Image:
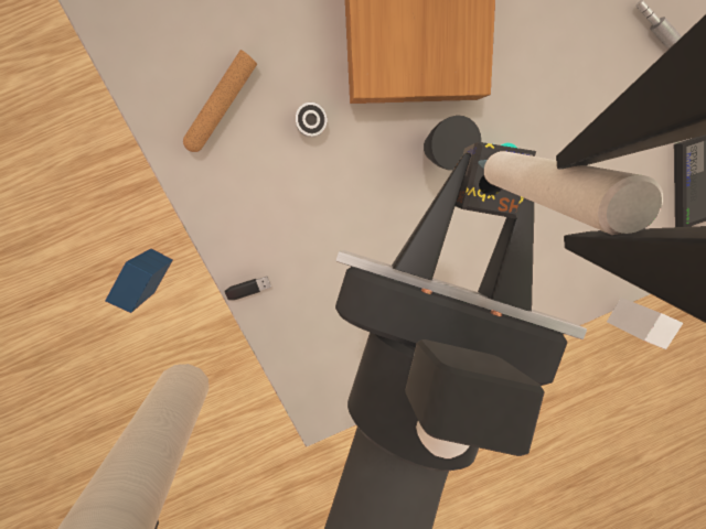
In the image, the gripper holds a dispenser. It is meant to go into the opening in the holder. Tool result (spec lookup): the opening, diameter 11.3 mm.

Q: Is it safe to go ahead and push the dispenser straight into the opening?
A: Not yet. Tilt the dispenser's rear end 6.5° left and 8.3° toward the top of the picture, pivoting on its tip. Shift the dispenser 8.8 mm right and 9.3 mm toward the bottom of the picture. Then push it straight in.
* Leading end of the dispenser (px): (479, 162)
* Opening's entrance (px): (491, 183)
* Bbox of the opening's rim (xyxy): [478, 171, 503, 195]
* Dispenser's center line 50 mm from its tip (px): (533, 178)
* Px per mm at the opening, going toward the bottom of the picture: 2.1
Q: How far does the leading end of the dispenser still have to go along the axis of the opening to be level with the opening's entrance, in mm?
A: Can't tell exactly when looking along the axis: probably 0 to 20 mm. A look from the side would settle it.
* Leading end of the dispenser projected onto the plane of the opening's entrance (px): (473, 163)
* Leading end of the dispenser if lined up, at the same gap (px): (498, 184)
